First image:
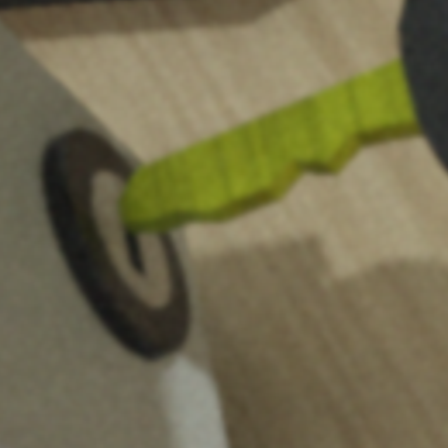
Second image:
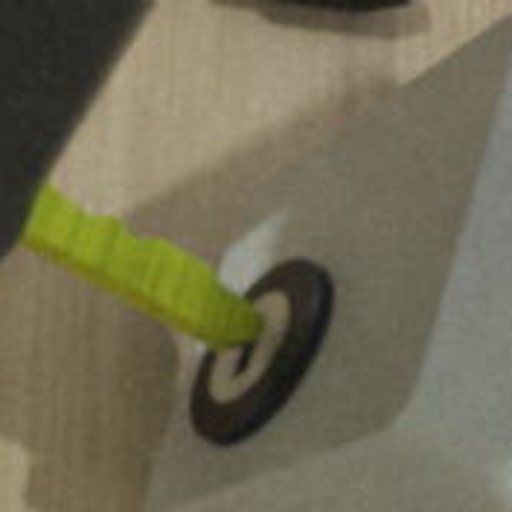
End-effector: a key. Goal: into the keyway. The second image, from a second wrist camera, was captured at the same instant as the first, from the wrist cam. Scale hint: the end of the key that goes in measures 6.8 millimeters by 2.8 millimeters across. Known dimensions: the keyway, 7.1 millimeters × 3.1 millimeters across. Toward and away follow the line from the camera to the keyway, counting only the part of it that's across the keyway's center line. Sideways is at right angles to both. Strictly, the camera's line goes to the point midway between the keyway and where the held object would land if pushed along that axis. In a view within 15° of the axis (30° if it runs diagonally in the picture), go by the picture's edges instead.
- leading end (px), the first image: (125,218)
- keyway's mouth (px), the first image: (131,240)
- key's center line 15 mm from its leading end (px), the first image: (276,156)
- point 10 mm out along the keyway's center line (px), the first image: (227,197)
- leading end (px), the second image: (256,332)
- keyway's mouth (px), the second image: (248,347)
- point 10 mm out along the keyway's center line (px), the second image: (173,304)
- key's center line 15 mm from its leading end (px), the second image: (137,267)
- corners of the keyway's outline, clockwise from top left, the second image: (249,323), (266,314), (247,372), (230,380)
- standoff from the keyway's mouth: 1.2 mm
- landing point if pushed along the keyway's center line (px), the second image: (266,338)
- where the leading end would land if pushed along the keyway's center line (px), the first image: (113,223)
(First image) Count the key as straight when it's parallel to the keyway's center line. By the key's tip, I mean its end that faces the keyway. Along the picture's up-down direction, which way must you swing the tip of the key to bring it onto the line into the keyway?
Downward
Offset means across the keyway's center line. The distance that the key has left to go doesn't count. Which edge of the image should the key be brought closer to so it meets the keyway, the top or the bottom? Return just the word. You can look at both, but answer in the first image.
bottom
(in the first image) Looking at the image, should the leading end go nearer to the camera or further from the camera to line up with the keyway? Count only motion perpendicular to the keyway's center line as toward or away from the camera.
further
